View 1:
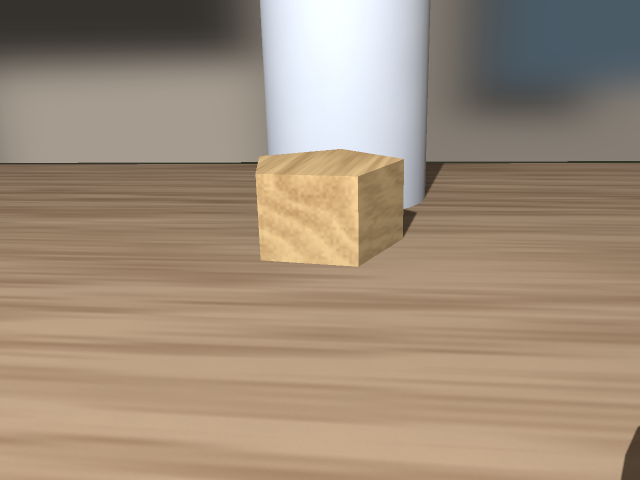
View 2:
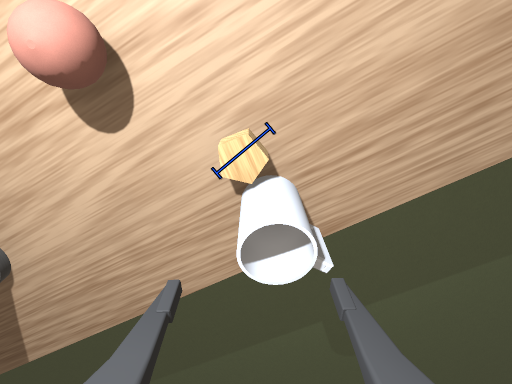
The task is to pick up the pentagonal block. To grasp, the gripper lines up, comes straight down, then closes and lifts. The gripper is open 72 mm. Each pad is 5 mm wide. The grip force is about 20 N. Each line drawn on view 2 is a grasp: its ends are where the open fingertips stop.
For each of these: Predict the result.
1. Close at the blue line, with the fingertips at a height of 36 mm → The fingers miss it, and close on air.
